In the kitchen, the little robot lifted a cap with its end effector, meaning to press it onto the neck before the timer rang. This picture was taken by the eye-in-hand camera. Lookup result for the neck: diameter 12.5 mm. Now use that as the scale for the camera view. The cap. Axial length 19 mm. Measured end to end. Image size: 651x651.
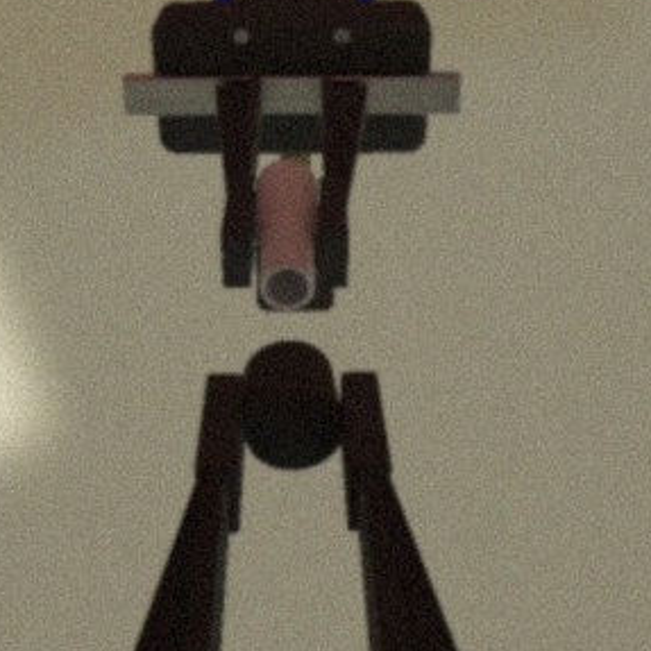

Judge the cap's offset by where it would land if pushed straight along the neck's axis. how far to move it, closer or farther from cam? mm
closer, 2.2 mm
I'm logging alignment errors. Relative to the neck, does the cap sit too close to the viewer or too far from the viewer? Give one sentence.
It sits too far from the viewer.
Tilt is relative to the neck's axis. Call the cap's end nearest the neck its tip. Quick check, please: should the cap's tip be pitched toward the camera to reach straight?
Yes
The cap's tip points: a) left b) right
a
